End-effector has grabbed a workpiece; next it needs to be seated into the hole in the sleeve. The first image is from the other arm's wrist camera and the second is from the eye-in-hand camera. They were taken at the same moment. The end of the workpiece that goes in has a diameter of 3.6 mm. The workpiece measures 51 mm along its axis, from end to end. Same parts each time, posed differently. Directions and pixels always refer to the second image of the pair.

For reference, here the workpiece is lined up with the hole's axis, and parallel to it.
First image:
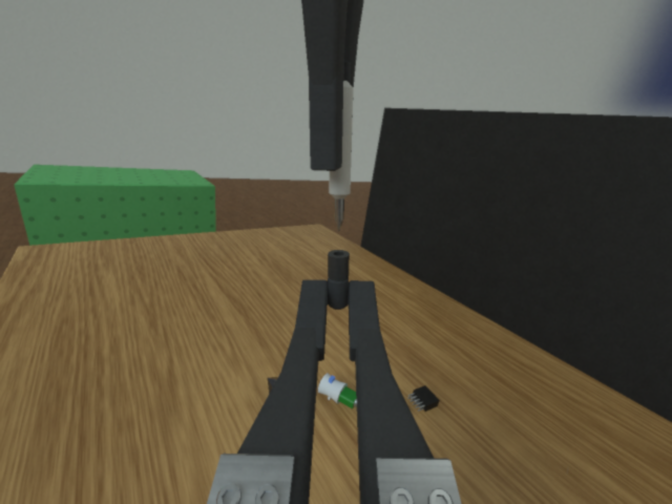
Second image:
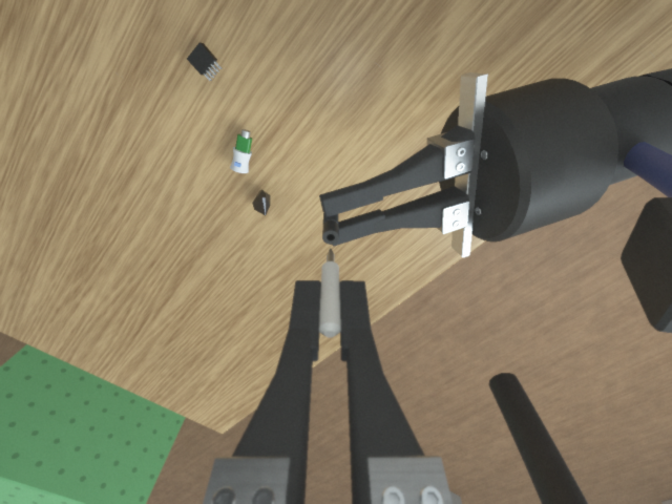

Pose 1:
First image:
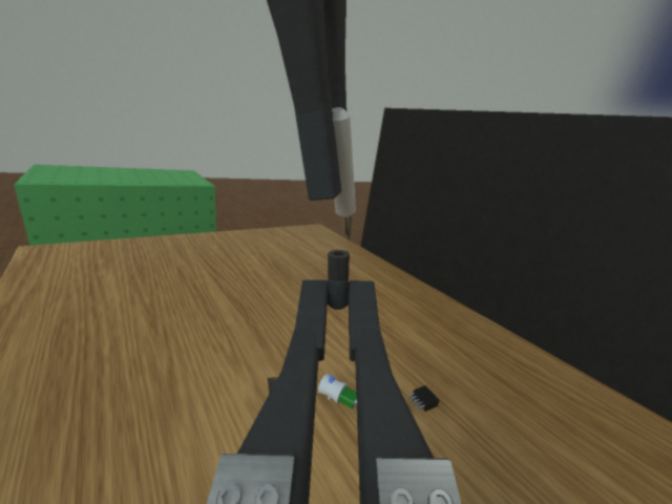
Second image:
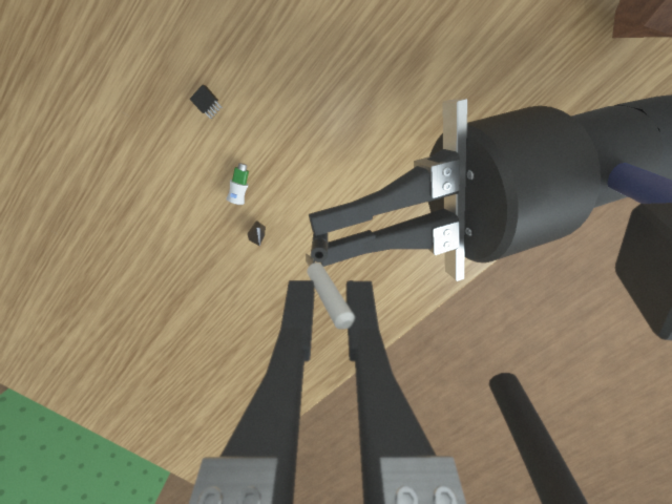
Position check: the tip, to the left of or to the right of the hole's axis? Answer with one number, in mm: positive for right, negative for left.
-6.5
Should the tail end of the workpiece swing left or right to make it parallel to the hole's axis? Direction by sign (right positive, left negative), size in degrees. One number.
-21
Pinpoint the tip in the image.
x=305, y=253
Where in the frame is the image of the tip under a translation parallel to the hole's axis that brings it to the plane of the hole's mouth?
x=306, y=250
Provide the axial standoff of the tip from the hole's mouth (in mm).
3.7 mm

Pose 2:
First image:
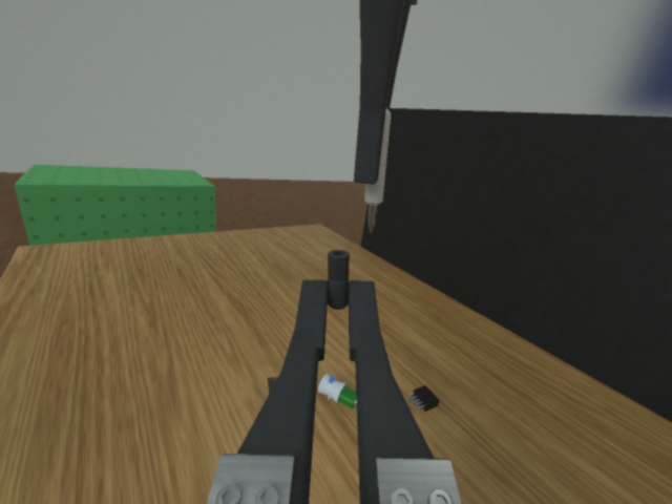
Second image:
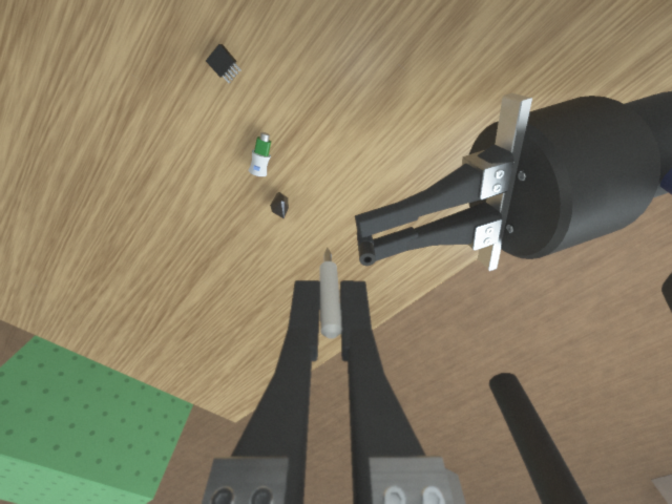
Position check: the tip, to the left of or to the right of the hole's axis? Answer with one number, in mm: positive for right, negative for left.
-19.7
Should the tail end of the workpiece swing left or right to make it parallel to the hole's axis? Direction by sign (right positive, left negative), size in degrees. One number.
-3
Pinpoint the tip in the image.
x=327, y=247
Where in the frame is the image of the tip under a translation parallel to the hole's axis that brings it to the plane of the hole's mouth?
x=327, y=243
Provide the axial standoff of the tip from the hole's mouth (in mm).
3.0 mm

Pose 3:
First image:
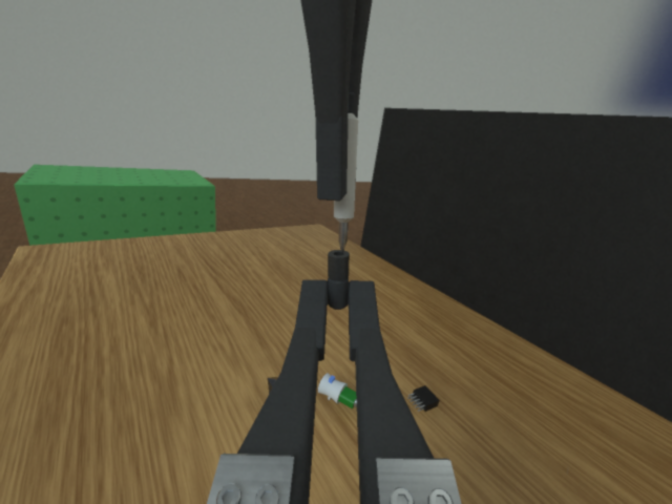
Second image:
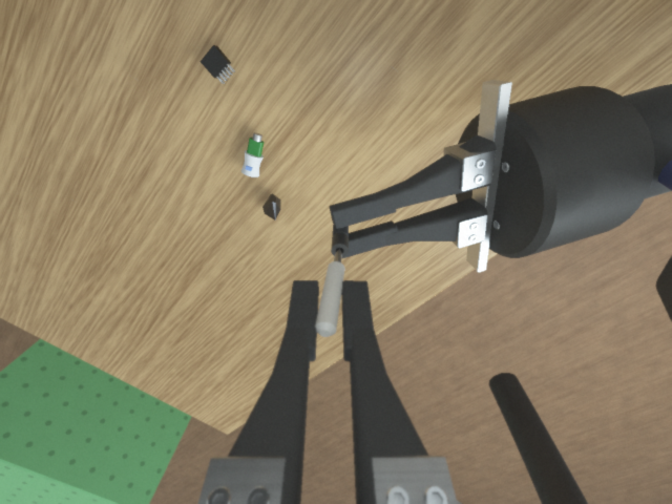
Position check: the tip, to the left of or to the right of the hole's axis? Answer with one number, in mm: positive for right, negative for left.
-0.1
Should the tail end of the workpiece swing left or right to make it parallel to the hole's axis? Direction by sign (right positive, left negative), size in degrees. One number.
4
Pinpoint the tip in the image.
x=339, y=248
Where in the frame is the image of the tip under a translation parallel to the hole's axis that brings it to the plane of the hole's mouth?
x=339, y=248
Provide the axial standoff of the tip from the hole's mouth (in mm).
0.2 mm
